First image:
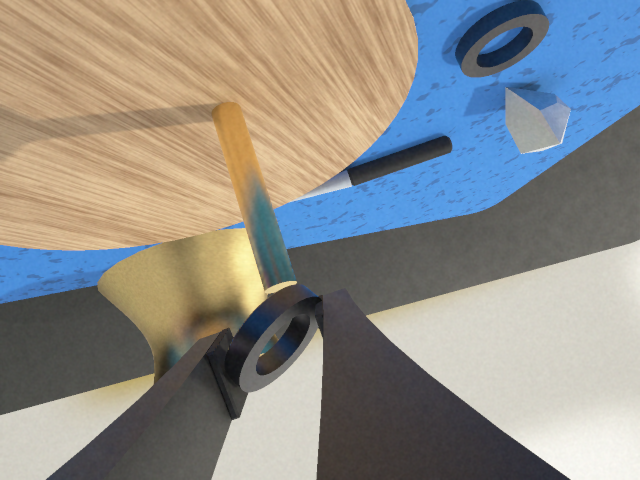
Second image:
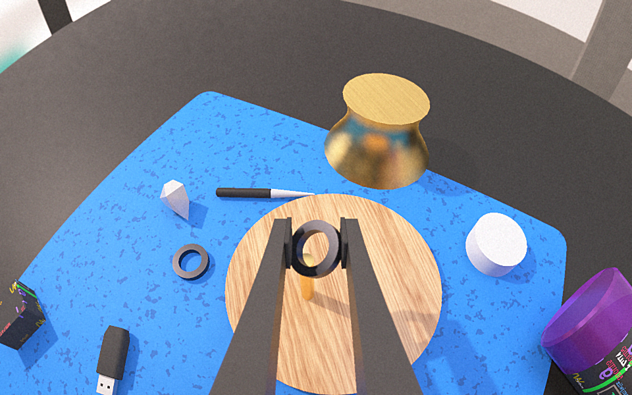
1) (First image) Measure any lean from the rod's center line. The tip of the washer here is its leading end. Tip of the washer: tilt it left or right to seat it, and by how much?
Right by 29°

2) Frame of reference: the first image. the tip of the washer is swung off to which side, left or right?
left

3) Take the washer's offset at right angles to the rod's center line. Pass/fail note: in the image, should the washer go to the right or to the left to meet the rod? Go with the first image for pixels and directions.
To the right

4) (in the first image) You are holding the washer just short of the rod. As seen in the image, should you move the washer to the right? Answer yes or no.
Yes

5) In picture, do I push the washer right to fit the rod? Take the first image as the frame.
Yes

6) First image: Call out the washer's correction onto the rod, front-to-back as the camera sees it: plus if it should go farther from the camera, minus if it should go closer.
-1.8 mm

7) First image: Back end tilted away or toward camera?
toward
